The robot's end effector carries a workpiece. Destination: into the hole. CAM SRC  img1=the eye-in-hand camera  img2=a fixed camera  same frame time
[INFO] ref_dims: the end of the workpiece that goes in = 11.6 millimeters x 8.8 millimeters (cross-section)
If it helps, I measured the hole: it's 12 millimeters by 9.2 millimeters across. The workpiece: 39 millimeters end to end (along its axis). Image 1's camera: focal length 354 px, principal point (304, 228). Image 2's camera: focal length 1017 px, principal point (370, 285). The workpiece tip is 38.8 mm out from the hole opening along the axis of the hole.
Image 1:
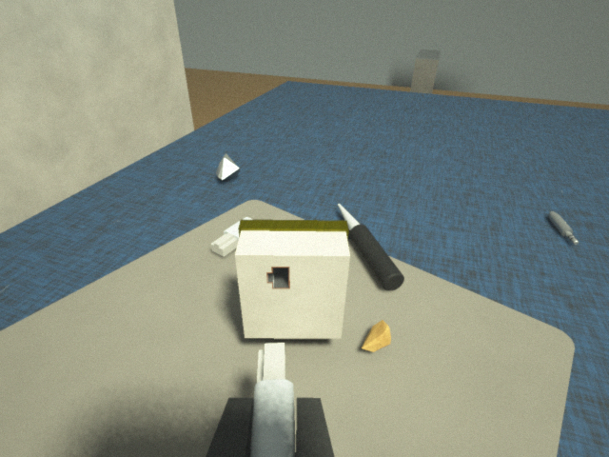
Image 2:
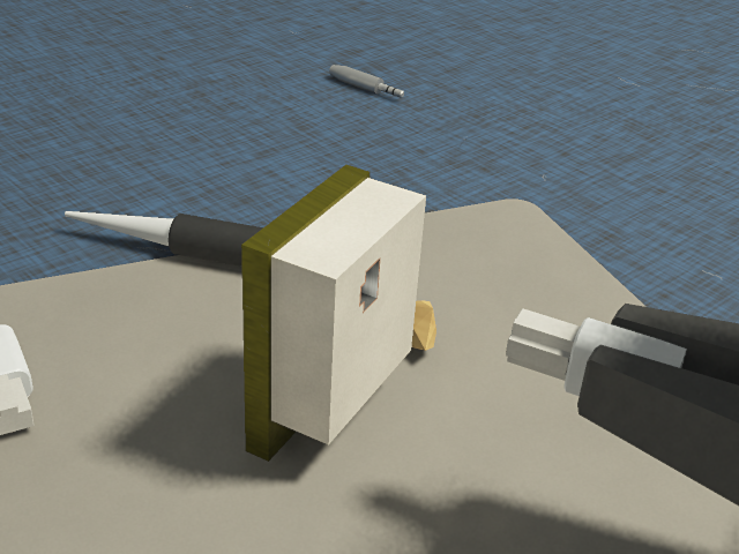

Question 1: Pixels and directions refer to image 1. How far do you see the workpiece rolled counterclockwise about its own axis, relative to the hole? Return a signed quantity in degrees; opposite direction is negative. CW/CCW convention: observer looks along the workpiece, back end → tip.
0

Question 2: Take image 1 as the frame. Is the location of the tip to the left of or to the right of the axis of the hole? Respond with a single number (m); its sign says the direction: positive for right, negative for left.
0.000

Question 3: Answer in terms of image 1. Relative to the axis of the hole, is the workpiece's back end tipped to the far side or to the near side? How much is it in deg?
0°

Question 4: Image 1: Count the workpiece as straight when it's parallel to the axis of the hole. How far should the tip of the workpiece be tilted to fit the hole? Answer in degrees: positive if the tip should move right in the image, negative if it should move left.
+3°

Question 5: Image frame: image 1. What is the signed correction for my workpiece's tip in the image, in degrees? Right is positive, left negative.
3°

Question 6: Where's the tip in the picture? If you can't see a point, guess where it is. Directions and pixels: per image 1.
(275, 353)

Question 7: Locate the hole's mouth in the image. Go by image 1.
(280, 277)

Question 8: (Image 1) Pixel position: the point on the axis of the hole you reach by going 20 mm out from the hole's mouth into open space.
(278, 312)

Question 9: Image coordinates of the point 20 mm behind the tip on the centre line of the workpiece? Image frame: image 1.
(274, 410)

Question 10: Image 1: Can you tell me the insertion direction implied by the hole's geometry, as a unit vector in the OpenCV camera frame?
[0.00, -0.56, 0.83]

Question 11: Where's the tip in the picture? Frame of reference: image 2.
(514, 334)

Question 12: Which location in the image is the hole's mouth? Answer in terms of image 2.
(371, 285)

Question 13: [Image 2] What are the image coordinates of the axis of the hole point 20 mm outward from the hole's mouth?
(442, 310)

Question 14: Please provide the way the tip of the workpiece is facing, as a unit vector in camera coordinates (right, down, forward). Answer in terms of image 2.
[-0.90, -0.29, 0.33]

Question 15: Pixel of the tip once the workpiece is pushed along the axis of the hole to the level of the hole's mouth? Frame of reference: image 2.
(371, 284)

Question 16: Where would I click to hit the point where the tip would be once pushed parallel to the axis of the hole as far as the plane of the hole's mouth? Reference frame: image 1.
(280, 277)
